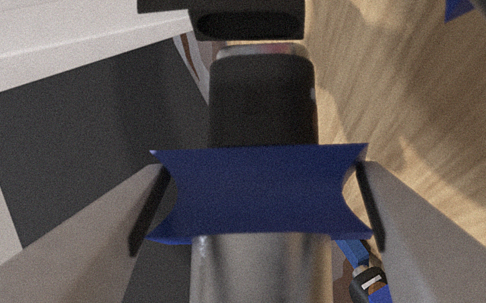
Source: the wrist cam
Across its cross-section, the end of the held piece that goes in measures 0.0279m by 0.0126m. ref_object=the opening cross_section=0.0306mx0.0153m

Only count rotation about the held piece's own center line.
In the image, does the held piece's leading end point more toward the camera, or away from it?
Away
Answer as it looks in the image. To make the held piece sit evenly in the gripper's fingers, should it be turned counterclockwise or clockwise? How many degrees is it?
Clockwise, 5 deg
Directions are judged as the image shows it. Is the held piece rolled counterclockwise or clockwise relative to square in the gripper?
Counterclockwise
